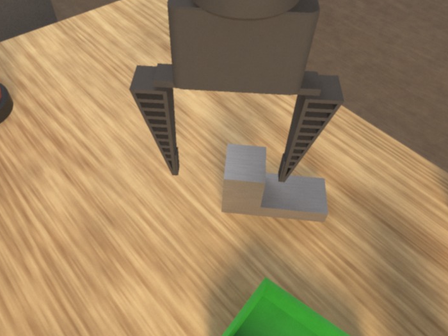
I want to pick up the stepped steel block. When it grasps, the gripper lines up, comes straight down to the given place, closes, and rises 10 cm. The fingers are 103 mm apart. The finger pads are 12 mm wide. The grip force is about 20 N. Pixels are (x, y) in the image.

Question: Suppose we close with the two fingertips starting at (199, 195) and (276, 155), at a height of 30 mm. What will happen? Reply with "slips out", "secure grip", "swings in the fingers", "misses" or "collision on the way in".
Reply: swings in the fingers
